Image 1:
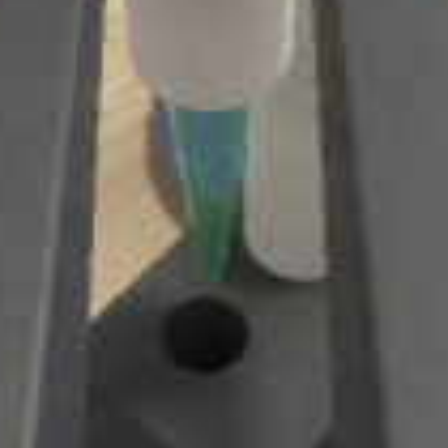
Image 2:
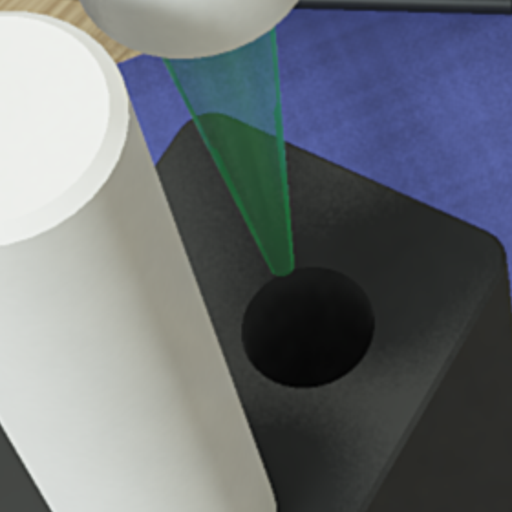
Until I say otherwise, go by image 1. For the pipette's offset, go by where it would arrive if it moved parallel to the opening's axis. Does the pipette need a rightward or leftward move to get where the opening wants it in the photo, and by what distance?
Leftward, 1 mm
